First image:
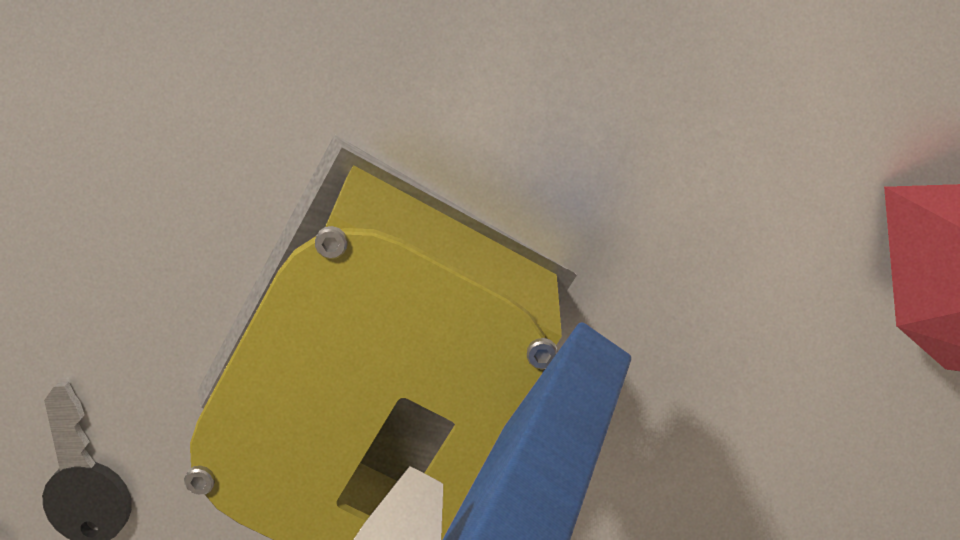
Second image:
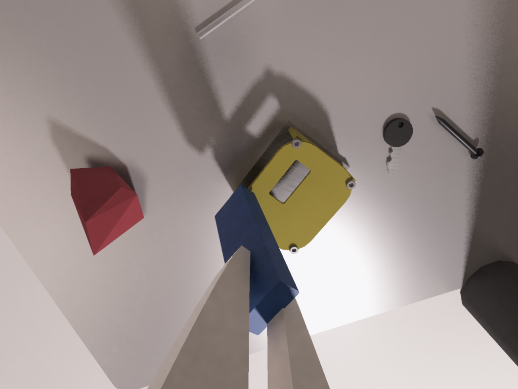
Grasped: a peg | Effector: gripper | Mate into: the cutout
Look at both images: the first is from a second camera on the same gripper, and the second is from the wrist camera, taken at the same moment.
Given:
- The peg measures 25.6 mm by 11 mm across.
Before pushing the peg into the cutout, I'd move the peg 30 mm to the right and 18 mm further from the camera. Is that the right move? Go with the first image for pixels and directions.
No. That move goes the wrong way. Swing the peg's tail end 12° to the right and 5° further from the camera, pivoting on its tip. Turn it 2° anticlockwise, as seen from its tail end. Shift the peg 30 mm to the left and 18 mm further from the camera. Then guide it straight in.

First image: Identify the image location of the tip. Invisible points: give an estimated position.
(566, 394)

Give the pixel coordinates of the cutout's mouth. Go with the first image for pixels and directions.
(395, 465)

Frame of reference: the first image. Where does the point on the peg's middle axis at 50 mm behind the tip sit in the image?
(506, 527)

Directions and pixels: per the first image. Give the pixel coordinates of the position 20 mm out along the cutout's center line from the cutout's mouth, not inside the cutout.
(384, 526)

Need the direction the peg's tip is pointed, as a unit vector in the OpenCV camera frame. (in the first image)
[0.23, -0.27, 0.94]

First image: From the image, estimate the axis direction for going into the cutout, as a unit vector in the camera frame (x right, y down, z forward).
[0.03, -0.37, 0.93]

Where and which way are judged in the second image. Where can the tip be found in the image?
(234, 205)

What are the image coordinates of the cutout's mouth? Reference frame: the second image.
(289, 182)

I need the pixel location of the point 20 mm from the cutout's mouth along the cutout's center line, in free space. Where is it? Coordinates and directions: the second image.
(293, 194)

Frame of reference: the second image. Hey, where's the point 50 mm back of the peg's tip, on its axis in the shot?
(251, 257)

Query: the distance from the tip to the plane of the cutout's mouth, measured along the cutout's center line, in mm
4 mm

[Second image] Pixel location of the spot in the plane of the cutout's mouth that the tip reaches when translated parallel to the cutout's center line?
(234, 202)

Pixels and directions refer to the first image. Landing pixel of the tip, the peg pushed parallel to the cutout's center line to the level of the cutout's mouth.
(565, 385)
